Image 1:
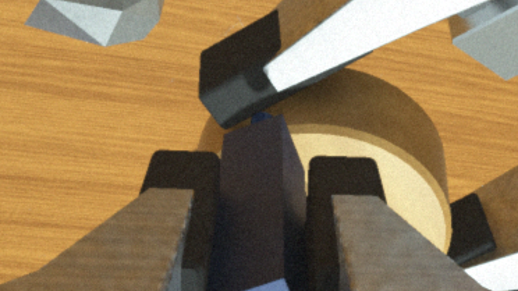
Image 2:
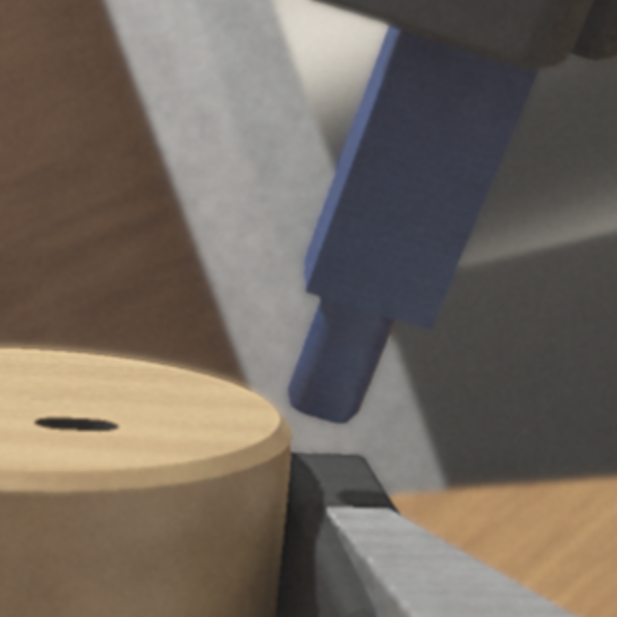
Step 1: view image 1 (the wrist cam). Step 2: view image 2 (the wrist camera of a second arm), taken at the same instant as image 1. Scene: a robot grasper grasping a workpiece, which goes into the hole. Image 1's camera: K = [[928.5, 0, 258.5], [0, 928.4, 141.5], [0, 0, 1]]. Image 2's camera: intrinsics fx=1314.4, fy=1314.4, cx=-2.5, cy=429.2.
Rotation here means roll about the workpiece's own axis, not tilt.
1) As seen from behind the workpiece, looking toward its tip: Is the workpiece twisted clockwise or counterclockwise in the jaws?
counterclockwise
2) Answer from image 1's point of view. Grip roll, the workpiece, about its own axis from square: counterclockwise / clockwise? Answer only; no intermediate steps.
counterclockwise
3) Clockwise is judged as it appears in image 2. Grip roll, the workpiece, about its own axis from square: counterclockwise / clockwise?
counterclockwise
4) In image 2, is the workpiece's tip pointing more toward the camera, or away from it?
away
